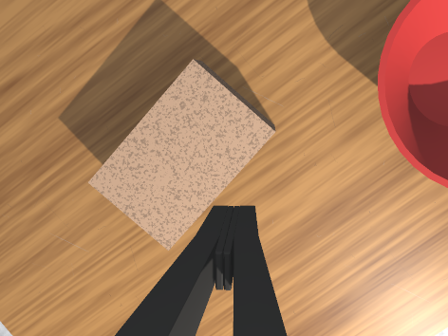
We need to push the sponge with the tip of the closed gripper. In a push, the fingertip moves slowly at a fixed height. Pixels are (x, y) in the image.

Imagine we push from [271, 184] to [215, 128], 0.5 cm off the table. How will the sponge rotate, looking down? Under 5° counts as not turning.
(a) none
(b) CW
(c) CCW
c
